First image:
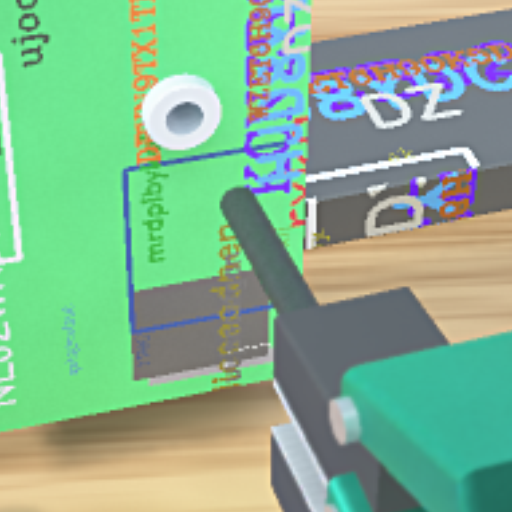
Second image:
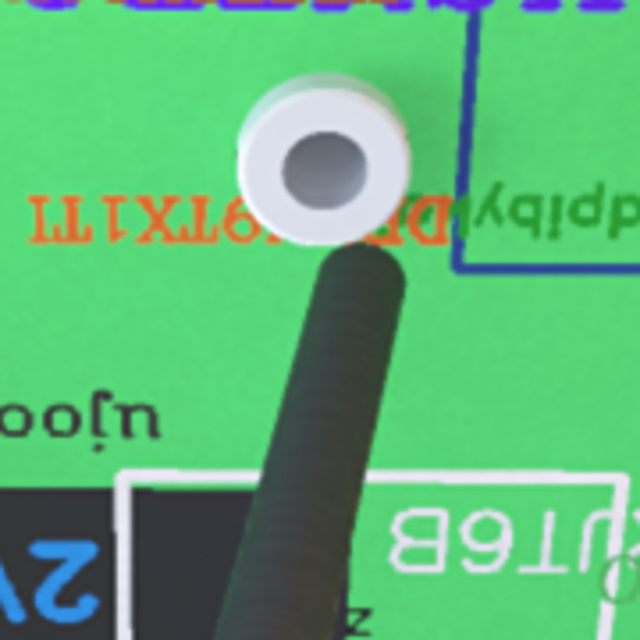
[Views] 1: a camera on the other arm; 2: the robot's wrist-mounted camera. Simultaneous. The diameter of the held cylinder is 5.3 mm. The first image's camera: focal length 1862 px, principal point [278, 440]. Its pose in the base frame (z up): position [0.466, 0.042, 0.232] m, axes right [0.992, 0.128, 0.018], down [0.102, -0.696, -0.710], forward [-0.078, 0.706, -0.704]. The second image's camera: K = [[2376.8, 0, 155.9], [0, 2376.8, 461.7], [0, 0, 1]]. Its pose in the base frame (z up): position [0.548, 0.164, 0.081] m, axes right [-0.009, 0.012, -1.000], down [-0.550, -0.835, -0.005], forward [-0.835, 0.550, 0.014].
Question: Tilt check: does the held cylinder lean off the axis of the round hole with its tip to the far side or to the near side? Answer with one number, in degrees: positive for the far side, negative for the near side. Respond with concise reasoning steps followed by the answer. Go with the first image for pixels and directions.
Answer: Tip at [238, 203]
20 mm back along its center line: [276, 270]
If it were straight, that would be at [280, 291]
The difference has a component of 19.2 px to the near side
At about 5.5 px/mm, that's 19.2 / 5.5 = 3.5 mm
Its back end leans asin(3.5 / 20) = 10° that way, so its tip points to the far side
Answer: +10

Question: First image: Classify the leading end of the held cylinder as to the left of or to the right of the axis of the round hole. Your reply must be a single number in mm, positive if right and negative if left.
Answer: +1.8

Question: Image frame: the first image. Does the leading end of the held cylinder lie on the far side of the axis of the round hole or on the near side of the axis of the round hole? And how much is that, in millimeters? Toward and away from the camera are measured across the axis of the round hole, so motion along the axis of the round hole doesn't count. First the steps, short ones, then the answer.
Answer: The first image: tip at [238, 203], round hole at [184, 118]
The second image: tip at [361, 282], round hole at [325, 171]
Let g be the gap along the axis, d the offset away from the first image's camera, and s the offset to the right in the first image
s ≈ 1.8 mm
In the first image it looks 13.8 mm out along the axis: 0.61 g + 0.79 d = 13.8
In the second image it looks 1.4 mm across the axis (right is positive): 0.98 d - 0.22 s = 1.4
Solving: g = 20.2 mm, d = 1.8 mm
Answer: Far side, 1.8 mm

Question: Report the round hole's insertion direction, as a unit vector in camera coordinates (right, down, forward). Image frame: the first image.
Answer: [-0.29, -0.68, 0.68]

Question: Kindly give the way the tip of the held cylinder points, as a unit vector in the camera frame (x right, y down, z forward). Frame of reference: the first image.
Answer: [-0.27, -0.55, 0.79]

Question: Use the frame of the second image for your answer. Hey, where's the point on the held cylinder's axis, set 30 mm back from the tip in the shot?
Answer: [287, 579]

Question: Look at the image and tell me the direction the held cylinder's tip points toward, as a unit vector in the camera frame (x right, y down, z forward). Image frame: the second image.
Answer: [0.19, -0.55, 0.82]

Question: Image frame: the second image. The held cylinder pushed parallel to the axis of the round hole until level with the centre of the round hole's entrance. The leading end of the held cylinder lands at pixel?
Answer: [343, 138]

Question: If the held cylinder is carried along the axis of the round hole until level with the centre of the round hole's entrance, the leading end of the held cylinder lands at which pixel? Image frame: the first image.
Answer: [200, 122]

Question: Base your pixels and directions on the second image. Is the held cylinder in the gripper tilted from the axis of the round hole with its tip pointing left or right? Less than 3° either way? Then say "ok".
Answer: Right
